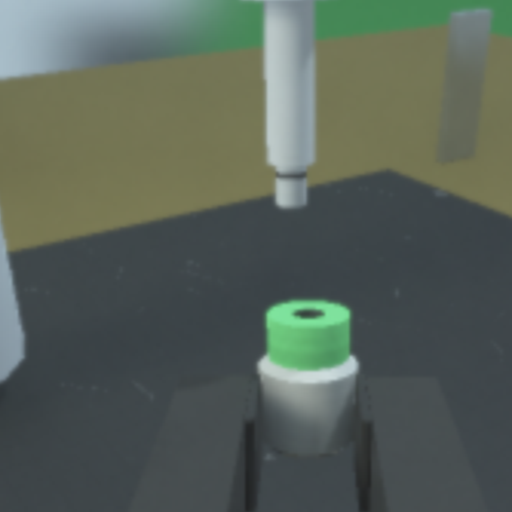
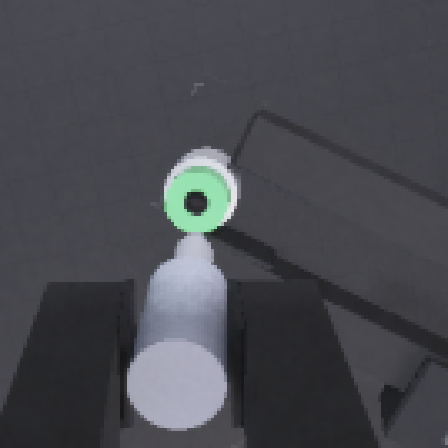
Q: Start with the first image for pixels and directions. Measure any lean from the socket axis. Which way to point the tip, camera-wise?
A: Toward the camera.

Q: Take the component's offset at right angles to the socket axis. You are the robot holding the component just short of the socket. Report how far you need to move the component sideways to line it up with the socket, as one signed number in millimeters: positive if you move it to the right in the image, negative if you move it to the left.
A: +2.8 mm

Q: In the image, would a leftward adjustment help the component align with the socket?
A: No

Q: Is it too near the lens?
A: Yes

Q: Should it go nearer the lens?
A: No
